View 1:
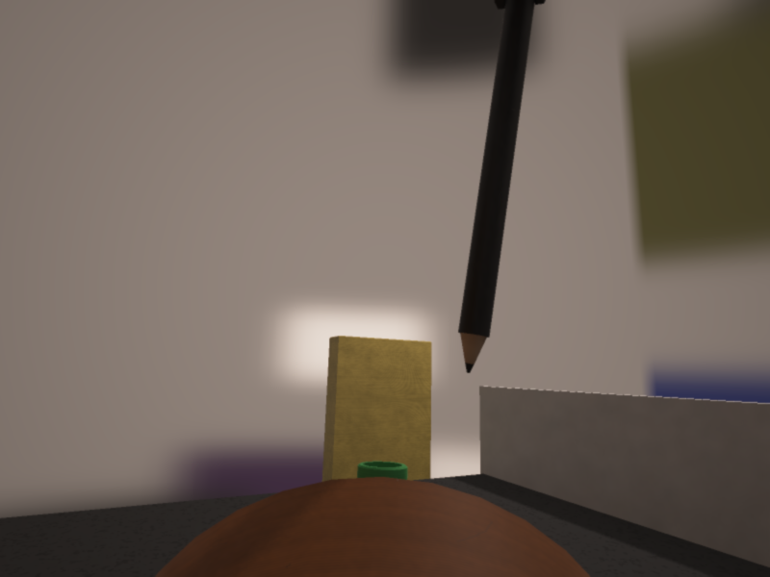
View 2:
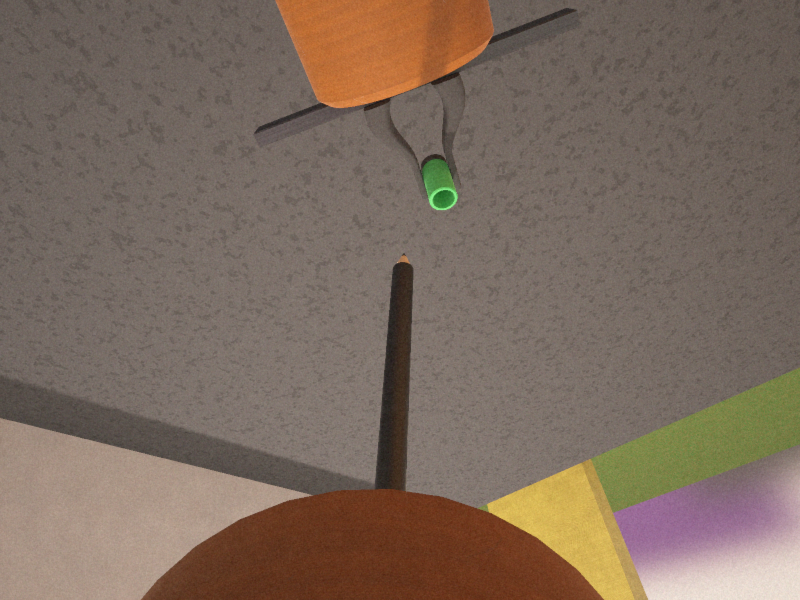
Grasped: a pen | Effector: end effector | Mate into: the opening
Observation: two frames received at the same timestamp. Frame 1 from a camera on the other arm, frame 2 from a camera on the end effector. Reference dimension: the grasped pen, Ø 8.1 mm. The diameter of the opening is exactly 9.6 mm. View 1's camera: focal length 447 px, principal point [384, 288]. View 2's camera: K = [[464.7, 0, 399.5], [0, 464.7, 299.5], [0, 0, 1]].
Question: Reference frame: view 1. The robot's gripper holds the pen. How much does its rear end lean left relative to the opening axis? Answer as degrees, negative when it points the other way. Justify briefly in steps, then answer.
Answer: Leading end at [468, 373]
50 mm back along its center line: [494, 186]
If it were straight, that would be at [466, 193]
The difference has a component of 25.9 px right
At about 3.68 px/mm, that's 25.9 / 3.68 = 7.0 mm
Its rear end leans asin(7.0 / 50) = 8° that way, so its leading end points left
So: -8
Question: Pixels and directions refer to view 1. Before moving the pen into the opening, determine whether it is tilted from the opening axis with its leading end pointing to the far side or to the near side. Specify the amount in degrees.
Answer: 7° to the far side
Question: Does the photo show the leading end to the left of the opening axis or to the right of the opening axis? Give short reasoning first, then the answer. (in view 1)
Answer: Leading end at [468, 373], opening at [382, 464]
Gap along the axis ≈ 22.5 mm
Pushed straight in, it lands at [469, 466]
Its miss has a component of 86.9 px right
Scale that way ≈ 4.15 px/mm
Offset = 86.9 / 4.15 = 20.9 mm
So: Right
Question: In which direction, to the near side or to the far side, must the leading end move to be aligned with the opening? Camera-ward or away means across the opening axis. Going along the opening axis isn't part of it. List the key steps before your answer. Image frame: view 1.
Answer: View 1: leading end at [468, 373], opening at [382, 464]
View 2: leading end at [404, 253], opening at [443, 199]
Let g be the gap along the axis, d the offset away from view 1's camera, and s the offset to the right in view 1
s ≈ 21.0 mm
In view 1 it looks 22.5 mm out along the axis: 0.99 g + 0.13 d - 0.01 s = 22.5
In view 2 it looks 15.6 mm out along the axis: 0.63 g + 0.78 d - 0.06 s = 15.6
Solving: g = 22.5 mm, d = 3.5 mm
So: Near side
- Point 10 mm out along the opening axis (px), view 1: [383, 421]
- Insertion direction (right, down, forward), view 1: [-0.03, 0.97, -0.24]
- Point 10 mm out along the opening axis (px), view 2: [448, 214]
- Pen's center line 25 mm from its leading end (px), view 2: [401, 297]
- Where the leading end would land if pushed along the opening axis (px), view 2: [397, 218]
